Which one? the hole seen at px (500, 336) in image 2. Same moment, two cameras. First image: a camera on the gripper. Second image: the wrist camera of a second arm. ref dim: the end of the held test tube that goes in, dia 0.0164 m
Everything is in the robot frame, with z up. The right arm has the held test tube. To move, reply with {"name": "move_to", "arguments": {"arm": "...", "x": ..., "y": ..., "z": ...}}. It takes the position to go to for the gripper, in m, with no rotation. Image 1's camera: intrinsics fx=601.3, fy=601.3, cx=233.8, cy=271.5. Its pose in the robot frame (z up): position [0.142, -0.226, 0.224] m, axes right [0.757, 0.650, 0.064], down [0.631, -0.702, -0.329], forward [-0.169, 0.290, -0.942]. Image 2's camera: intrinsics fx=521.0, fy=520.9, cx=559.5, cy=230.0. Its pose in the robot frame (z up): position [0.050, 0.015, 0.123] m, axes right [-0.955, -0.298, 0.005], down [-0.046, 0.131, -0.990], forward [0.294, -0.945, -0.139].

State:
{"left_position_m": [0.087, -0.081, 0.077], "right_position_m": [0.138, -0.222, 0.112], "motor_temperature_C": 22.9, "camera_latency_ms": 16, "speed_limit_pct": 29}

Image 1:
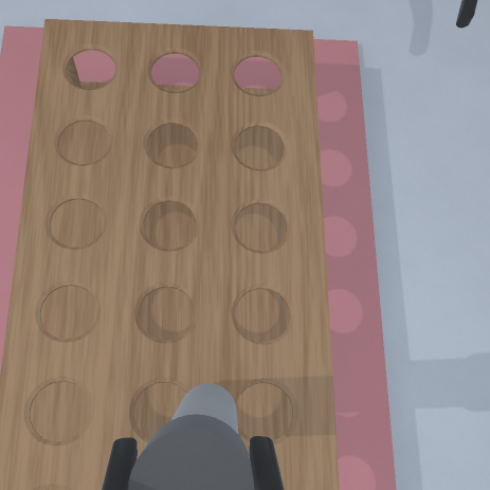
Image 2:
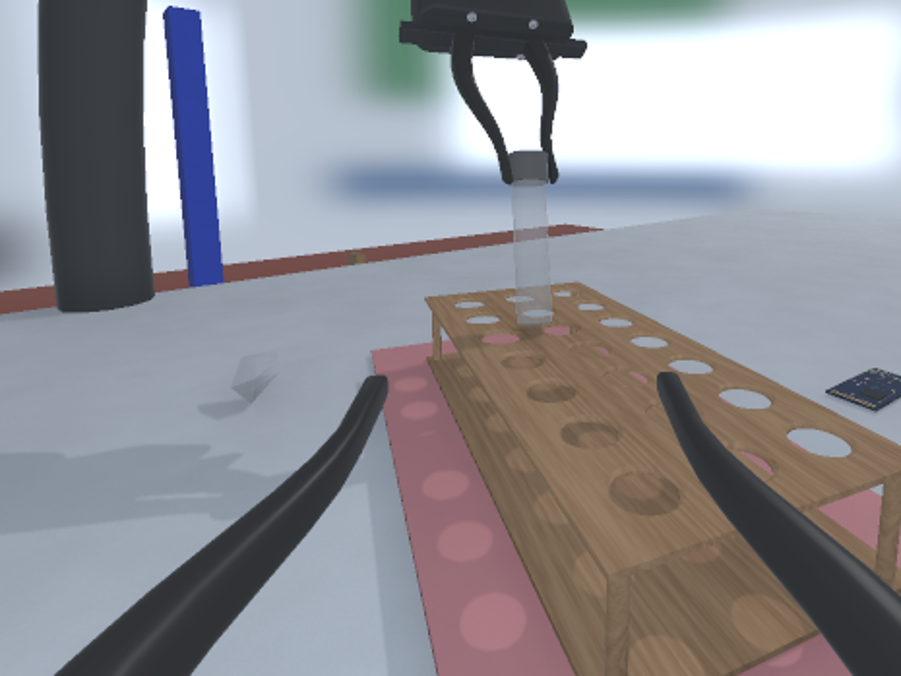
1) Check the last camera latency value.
16 ms
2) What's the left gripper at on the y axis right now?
-0.081
